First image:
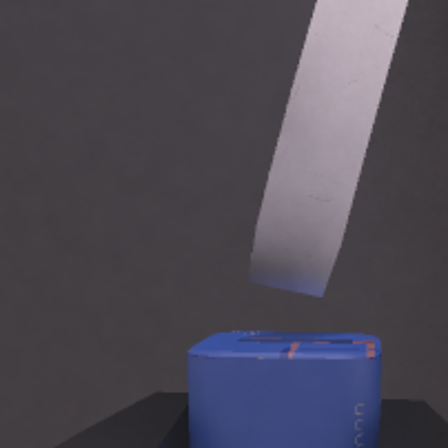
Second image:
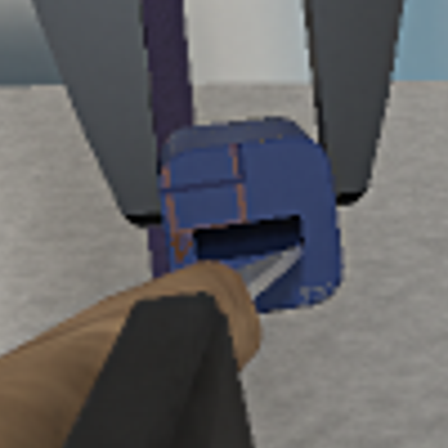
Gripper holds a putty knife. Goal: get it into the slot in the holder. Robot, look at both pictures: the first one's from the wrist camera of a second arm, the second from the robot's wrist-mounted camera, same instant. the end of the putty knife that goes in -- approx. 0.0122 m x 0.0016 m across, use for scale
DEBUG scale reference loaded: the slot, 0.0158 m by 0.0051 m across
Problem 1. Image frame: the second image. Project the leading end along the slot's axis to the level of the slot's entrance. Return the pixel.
(263, 251)
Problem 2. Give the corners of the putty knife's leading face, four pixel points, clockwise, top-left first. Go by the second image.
(230, 271), (301, 244), (303, 249), (232, 276)
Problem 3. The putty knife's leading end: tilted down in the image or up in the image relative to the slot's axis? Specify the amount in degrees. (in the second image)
Down, 3 degrees
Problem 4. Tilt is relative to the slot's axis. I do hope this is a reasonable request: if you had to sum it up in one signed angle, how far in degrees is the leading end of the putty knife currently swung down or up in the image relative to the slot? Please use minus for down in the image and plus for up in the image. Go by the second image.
-3°
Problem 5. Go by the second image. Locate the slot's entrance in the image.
(249, 239)
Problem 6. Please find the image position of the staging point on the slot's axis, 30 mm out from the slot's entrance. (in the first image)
(300, 123)
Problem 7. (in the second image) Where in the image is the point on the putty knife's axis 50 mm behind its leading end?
(186, 322)
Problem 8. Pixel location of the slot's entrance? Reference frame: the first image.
(295, 340)
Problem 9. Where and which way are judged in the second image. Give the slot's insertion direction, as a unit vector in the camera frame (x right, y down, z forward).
[-0.24, -0.13, 0.96]
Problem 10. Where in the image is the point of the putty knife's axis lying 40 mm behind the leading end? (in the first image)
(358, 12)
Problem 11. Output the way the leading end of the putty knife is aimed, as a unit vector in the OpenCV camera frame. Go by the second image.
[0.00, -0.08, 1.00]
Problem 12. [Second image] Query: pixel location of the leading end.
(266, 260)
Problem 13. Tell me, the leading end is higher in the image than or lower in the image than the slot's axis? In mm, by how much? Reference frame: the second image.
Lower, 1.9 mm
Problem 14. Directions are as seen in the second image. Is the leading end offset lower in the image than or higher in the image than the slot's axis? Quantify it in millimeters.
Lower, 1.9 mm
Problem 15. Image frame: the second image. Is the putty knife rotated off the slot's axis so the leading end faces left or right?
Right
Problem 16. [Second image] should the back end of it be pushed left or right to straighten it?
right
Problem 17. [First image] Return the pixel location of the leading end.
(284, 289)
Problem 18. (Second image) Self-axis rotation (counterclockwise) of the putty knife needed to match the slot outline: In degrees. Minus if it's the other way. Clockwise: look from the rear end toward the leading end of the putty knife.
-15
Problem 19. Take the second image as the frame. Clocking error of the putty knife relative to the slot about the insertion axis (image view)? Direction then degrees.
CCW 15 deg
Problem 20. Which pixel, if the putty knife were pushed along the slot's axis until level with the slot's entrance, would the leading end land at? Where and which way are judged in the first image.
(284, 338)
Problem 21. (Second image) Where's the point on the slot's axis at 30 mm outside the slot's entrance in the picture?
(263, 279)
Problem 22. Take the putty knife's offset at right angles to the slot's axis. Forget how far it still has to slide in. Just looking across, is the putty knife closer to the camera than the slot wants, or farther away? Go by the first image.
farther away
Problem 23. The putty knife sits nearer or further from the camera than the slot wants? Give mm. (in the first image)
Further, 2.3 mm.
